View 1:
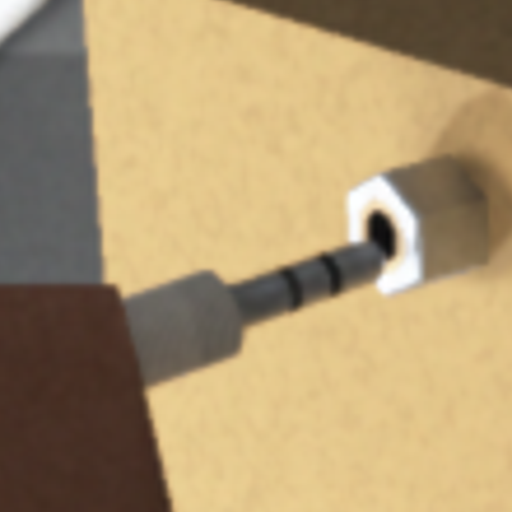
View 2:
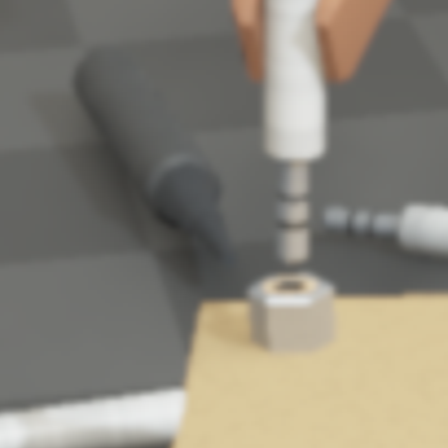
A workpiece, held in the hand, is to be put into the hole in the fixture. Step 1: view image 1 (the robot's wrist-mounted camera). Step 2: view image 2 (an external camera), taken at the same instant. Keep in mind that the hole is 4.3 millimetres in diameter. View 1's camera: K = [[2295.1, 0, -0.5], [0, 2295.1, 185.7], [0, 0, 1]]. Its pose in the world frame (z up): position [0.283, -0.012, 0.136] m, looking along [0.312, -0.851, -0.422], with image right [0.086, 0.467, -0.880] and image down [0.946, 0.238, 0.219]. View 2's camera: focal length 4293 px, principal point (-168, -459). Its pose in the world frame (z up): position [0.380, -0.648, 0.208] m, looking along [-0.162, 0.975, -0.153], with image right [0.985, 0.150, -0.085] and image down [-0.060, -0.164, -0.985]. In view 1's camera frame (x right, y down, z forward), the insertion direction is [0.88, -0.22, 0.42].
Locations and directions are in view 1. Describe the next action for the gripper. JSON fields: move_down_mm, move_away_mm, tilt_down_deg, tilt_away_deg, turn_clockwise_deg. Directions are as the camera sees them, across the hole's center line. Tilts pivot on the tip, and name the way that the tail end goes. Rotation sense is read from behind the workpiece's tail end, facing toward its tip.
{"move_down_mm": -1.5, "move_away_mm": 2.3, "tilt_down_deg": -3, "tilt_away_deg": -4, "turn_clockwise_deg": 0}
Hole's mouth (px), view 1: (382, 235)
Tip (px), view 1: (376, 258)
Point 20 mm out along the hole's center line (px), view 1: (162, 297)
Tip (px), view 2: (293, 258)
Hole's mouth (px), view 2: (289, 287)
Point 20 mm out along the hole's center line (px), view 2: (278, 127)
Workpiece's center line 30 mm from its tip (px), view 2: (294, 21)
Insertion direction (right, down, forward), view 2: [0.08, 0.98, 0.15]
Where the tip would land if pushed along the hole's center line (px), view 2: (294, 279)
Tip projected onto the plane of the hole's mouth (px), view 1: (404, 250)

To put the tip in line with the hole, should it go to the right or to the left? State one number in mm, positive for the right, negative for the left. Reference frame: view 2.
-0.6
